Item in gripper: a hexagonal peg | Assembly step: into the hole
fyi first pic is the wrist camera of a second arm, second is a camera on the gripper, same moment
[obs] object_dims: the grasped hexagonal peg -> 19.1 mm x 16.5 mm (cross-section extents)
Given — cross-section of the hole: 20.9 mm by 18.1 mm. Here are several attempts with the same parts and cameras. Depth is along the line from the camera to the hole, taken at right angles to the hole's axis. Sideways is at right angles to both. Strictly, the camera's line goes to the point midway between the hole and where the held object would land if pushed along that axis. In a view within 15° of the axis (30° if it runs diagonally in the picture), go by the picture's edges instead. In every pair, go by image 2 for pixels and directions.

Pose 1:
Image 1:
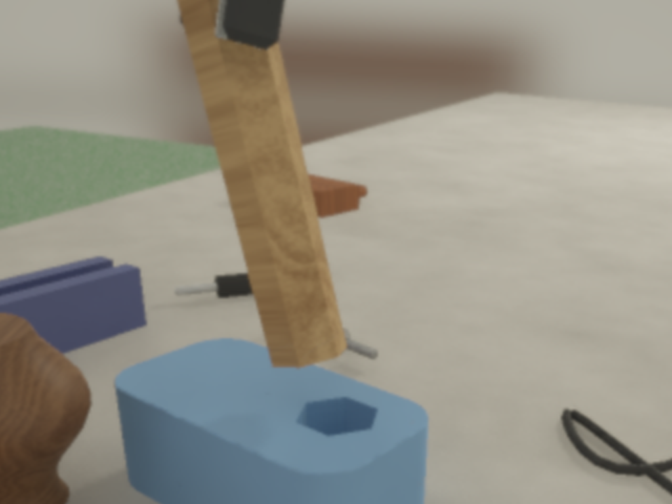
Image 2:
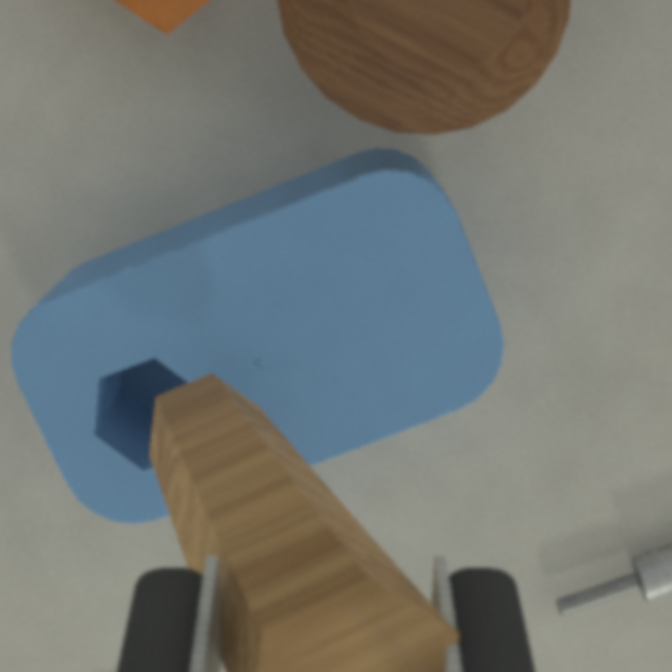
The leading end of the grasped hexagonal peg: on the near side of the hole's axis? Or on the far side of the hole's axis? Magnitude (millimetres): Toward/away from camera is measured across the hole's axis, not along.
Near side, 6 mm
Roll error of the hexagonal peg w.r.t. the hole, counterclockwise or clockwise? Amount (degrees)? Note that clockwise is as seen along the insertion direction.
Clockwise, 0.6 degrees
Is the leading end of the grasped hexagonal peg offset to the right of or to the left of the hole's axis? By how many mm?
Right, 9 mm

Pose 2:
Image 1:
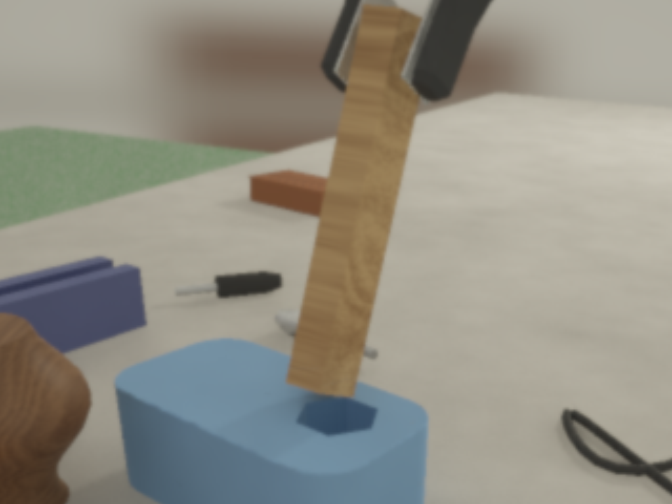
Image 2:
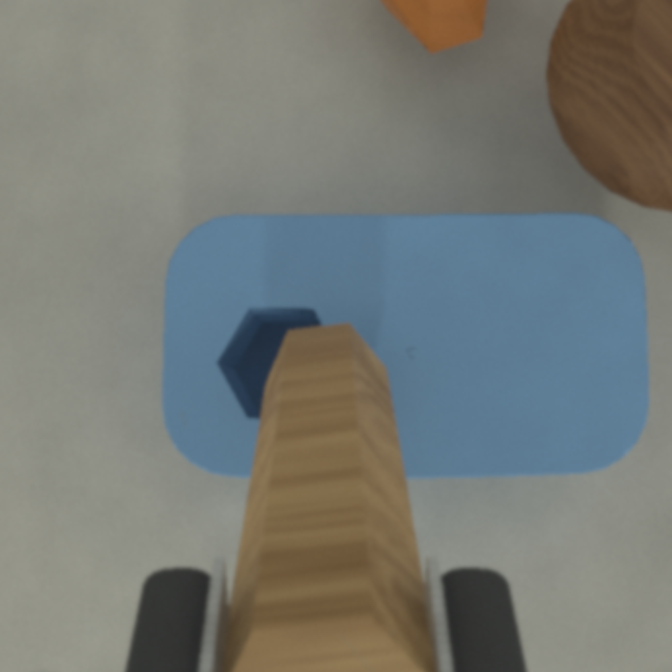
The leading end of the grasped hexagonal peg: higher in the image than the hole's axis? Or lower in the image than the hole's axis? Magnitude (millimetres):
Lower, 2 mm
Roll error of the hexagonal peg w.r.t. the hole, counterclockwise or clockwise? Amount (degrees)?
Counterclockwise, 8.0 degrees
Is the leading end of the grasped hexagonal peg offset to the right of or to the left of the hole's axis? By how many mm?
Right, 7 mm

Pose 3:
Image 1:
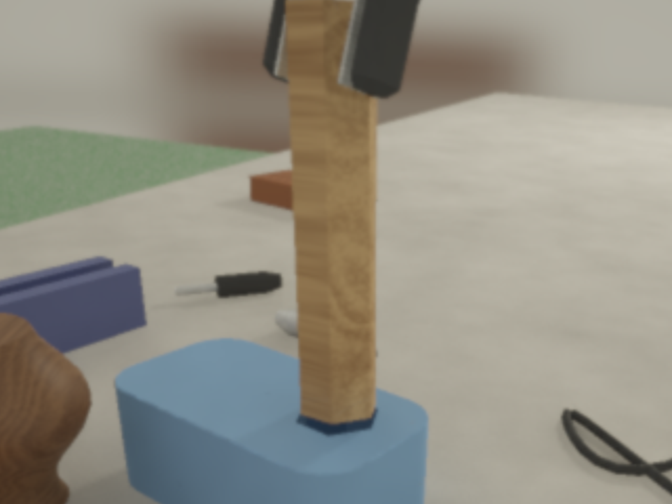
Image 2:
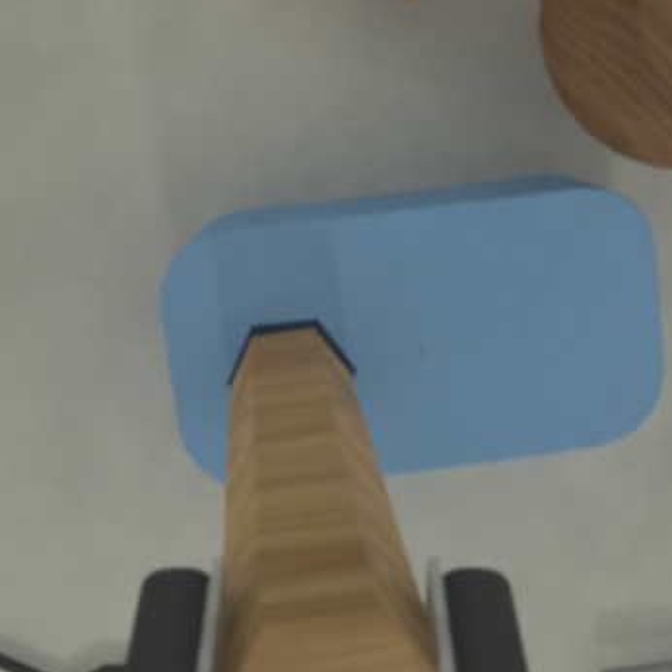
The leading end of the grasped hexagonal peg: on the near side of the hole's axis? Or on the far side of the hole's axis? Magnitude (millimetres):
0 mm
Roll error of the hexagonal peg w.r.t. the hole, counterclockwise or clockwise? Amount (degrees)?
Counterclockwise, 1.0 degrees
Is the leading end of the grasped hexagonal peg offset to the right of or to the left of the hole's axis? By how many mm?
0 mm

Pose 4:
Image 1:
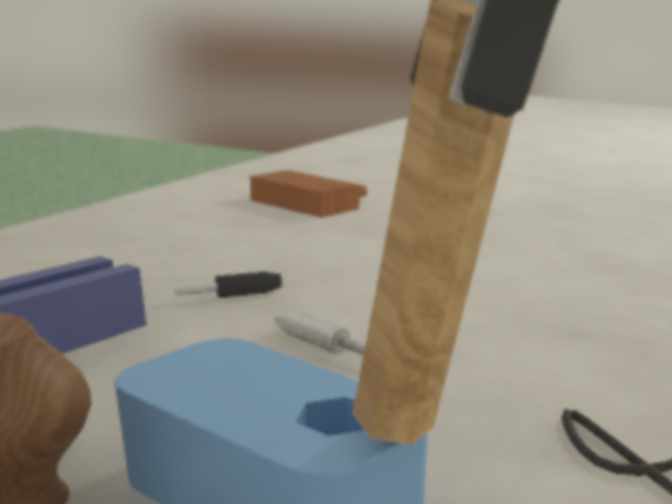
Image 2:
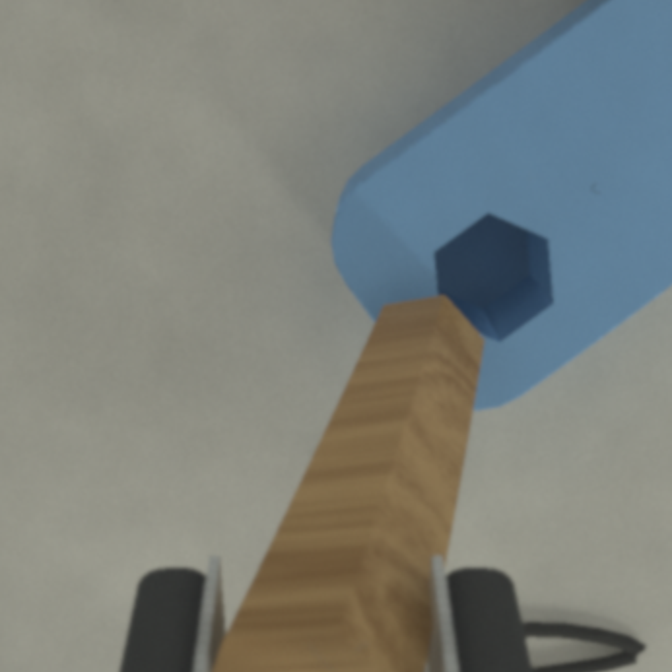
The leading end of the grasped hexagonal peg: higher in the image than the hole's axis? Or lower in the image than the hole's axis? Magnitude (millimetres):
Lower, 11 mm
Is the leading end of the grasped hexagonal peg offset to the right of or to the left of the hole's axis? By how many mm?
Left, 11 mm
